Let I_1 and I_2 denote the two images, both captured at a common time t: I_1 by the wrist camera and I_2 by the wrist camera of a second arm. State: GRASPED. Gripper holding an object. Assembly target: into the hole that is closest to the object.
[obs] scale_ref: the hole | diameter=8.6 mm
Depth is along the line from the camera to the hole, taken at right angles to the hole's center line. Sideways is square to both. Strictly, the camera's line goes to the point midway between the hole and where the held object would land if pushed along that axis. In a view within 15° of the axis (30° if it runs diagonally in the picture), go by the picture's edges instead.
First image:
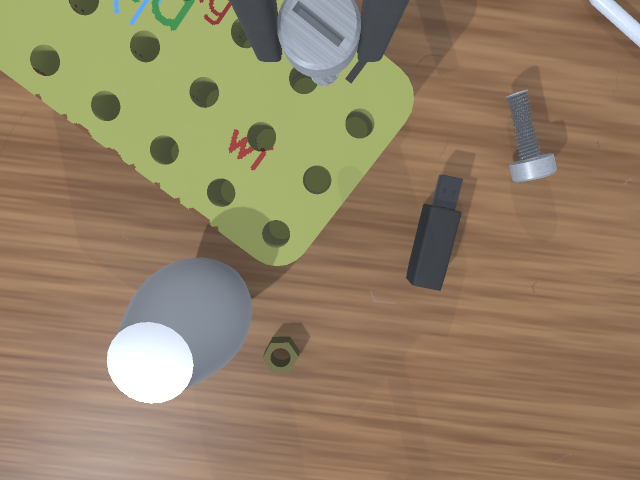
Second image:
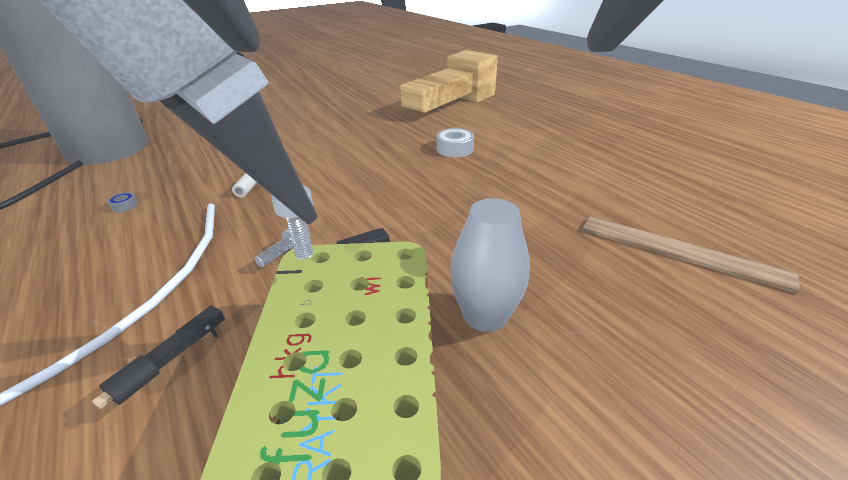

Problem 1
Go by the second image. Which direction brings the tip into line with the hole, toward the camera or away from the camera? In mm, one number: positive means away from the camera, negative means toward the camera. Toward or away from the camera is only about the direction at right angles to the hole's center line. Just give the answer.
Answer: -5.9
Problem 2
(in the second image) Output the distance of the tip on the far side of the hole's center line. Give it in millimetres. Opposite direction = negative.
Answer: +5.9
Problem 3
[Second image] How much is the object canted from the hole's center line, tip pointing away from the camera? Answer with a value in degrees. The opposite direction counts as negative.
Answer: +2
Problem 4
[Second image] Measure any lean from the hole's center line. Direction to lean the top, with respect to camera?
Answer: Away from the camera.
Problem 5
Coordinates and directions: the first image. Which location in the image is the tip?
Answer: (324, 70)
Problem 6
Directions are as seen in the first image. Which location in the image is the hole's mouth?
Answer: (303, 78)
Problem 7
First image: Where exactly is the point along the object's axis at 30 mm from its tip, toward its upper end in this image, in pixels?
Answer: (319, 27)
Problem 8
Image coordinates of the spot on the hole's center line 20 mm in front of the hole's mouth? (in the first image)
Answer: (300, 58)
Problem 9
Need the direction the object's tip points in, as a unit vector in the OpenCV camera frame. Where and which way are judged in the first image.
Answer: [0.04, -0.15, 0.99]
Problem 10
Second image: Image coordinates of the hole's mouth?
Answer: (313, 286)
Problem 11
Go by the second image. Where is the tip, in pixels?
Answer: (304, 254)
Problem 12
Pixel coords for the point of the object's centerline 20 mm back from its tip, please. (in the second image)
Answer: (296, 217)
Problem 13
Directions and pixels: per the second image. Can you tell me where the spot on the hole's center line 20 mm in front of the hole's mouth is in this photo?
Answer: (305, 251)
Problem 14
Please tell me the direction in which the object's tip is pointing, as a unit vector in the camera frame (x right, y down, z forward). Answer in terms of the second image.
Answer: [-0.01, 0.79, 0.62]
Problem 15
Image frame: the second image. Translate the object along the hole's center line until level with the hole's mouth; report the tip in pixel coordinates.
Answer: (310, 278)
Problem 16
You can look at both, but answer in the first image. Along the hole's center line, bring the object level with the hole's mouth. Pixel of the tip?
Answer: (323, 83)
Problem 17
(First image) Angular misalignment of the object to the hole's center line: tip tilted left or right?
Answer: right
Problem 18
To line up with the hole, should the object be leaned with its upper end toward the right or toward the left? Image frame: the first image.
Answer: Its upper end should be leaned toward the right.
